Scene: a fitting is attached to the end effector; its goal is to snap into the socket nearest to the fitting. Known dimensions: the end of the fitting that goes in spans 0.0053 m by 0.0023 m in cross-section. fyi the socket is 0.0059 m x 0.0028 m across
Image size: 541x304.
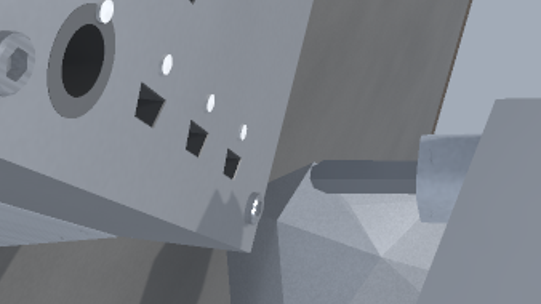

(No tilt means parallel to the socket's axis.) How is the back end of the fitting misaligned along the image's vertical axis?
Tilted up
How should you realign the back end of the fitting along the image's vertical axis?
Tilt it down
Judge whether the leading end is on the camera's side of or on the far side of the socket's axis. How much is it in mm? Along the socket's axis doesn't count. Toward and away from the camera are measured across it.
Far side, 3.0 mm
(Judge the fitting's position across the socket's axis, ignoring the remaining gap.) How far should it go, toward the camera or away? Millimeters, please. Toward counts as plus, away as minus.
+3.0 mm
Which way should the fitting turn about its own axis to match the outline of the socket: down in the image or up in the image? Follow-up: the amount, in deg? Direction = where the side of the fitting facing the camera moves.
Down, 17.8°
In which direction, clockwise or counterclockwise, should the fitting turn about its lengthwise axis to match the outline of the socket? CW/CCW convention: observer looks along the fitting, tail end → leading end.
Counterclockwise
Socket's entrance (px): [231, 165]
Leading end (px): [312, 178]
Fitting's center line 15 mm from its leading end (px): [427, 178]
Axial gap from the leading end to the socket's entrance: 9.8 mm
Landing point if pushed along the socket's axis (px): [238, 168]
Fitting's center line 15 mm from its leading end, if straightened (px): [426, 192]
